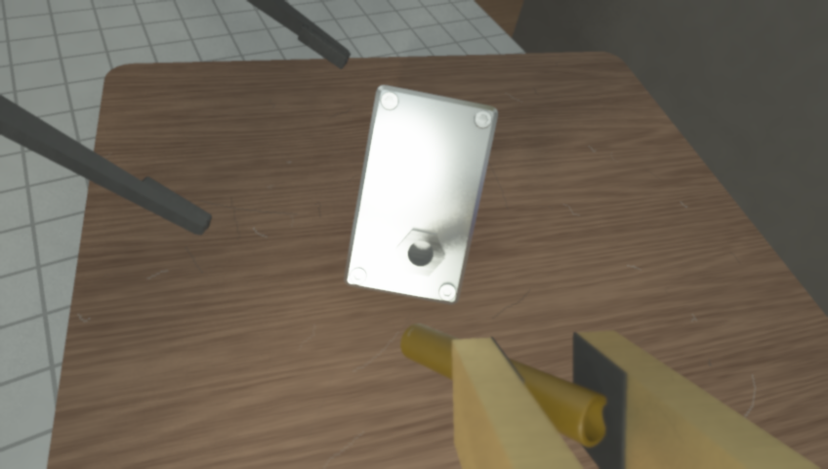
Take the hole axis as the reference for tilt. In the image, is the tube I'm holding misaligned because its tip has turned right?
No

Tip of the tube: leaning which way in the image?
Left

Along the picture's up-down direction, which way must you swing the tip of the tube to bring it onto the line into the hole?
Upward

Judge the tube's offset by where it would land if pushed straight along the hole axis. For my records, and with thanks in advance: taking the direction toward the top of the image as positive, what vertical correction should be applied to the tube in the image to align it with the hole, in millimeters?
+12.2 mm

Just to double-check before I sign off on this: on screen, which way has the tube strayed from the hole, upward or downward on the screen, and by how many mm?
Downward, 12.2 mm

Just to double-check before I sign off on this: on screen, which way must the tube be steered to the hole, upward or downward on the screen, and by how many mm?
Upward, 12.2 mm

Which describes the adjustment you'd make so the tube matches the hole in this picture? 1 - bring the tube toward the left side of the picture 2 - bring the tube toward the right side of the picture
2
